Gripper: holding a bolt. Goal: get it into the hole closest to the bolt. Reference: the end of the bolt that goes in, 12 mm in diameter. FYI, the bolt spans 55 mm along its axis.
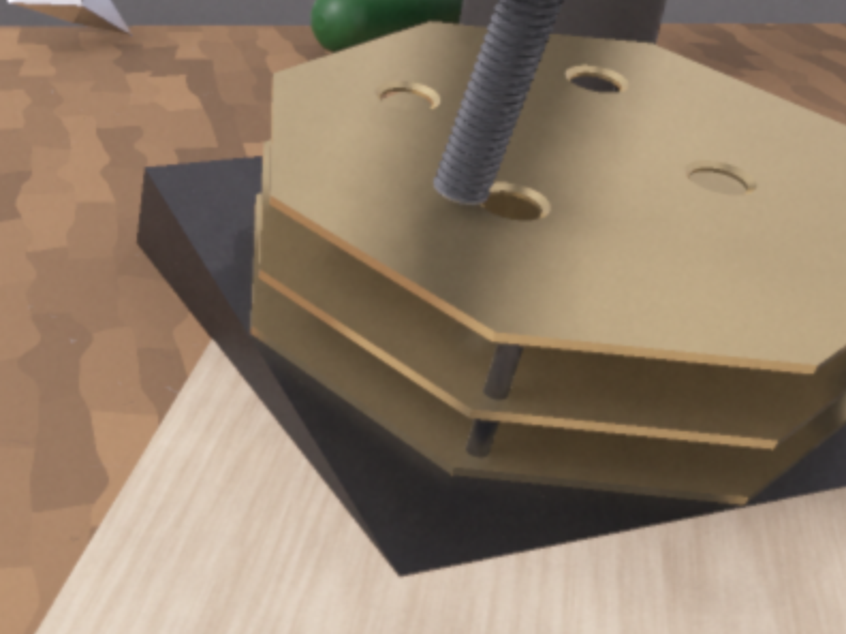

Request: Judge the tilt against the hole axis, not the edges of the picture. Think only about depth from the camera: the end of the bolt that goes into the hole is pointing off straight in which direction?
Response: Toward the camera
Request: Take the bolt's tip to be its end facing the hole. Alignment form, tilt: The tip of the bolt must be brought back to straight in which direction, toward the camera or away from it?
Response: The tip must be brought back 3° away from the camera.
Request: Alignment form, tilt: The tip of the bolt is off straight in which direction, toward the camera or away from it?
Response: The tip is off straight by 3° toward the camera.
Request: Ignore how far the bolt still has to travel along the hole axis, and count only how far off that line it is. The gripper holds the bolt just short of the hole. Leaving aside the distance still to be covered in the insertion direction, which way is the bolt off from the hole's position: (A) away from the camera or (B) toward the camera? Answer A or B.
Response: B
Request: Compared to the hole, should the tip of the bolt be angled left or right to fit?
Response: Right.
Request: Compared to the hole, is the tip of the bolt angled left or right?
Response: Left.
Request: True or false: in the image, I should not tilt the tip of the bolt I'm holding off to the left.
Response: True
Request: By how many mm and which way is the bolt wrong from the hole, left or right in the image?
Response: 11 mm left
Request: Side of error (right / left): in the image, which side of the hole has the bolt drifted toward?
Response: Left
